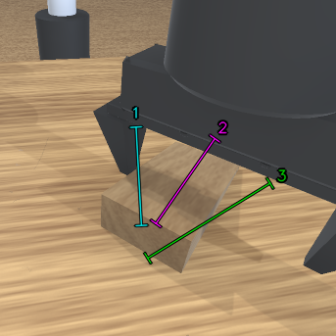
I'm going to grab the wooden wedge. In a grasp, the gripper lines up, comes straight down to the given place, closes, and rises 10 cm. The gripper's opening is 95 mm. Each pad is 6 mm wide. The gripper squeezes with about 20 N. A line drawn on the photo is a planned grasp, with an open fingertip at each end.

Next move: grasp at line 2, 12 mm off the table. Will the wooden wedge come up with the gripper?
No
